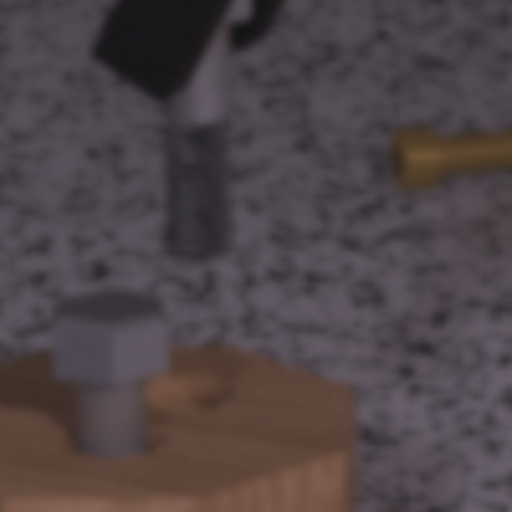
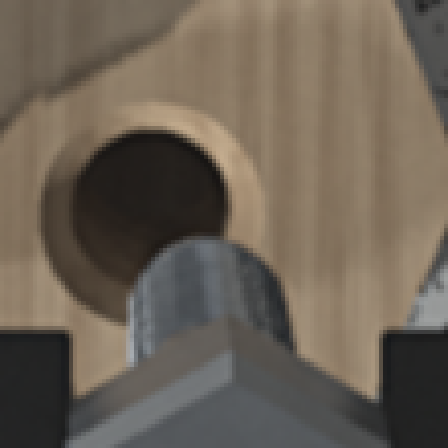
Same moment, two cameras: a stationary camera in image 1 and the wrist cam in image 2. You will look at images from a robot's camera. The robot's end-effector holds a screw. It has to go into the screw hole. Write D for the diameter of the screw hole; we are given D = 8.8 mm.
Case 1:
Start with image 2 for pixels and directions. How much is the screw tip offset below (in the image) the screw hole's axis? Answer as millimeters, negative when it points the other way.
+1.5
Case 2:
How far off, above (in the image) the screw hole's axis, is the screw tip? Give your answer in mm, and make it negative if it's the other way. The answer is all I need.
-1.5
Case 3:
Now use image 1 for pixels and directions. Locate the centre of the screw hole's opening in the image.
[181, 392]
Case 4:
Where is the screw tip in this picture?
[200, 256]
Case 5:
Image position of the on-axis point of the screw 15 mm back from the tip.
[196, 128]
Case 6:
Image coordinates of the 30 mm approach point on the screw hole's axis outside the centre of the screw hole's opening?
[173, 138]
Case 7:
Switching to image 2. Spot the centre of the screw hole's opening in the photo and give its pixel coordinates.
[151, 215]
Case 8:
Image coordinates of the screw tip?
[208, 314]
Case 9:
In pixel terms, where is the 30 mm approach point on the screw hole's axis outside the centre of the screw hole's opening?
[153, 362]
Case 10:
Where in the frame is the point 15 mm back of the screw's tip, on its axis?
[216, 398]
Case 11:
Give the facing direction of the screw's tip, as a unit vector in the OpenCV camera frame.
[-0.03, 0.03, 1.00]
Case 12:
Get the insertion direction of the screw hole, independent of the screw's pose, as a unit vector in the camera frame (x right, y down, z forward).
[-0.03, 0.03, 1.00]
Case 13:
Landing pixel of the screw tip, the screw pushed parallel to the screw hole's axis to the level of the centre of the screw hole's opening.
[202, 243]
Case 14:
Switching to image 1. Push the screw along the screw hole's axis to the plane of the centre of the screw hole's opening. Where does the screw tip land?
[203, 386]
